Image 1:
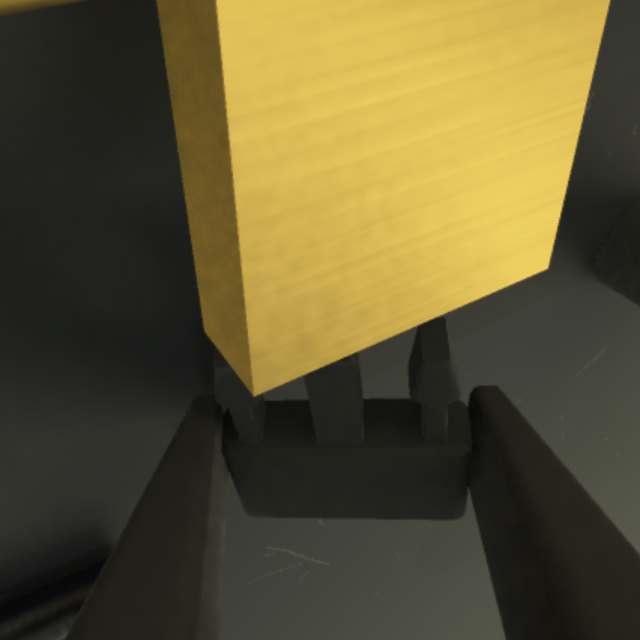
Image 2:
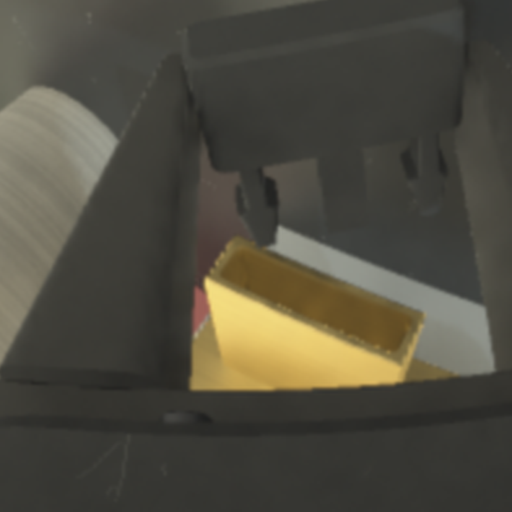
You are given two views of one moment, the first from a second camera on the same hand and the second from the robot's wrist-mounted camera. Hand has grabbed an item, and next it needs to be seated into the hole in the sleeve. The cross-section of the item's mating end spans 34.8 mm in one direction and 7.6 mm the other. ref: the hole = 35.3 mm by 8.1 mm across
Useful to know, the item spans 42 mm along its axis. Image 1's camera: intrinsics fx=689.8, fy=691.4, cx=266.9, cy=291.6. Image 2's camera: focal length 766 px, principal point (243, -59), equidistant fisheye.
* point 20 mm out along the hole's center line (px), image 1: (375, 423)
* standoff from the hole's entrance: 14 mm
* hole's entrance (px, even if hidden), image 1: (382, 301)
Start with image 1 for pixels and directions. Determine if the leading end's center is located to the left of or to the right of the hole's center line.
left
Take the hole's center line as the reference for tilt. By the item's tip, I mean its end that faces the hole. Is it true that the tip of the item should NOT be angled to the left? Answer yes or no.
yes
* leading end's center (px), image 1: (328, 341)
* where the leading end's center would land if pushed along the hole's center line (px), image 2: (341, 253)
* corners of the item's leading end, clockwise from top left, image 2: (252, 215), (428, 180), (439, 212), (256, 248)
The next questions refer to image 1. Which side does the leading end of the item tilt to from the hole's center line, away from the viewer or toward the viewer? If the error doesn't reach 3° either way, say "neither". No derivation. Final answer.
toward
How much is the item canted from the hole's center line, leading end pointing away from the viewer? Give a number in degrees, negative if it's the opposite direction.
-9
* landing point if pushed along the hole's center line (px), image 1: (328, 257)
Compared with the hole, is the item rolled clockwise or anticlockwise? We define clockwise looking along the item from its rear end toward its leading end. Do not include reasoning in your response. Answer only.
anticlockwise
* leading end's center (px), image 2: (345, 215)
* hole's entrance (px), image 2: (314, 298)
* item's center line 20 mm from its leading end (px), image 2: (335, 132)
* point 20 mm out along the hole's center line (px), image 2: (316, 244)
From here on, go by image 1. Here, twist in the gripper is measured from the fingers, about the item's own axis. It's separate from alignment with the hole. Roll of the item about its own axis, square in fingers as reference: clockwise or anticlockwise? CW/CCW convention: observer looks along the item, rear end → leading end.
anticlockwise
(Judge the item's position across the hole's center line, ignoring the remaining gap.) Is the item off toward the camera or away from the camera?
away from the camera
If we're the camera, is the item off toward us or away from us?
away from us
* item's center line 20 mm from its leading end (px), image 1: (341, 424)
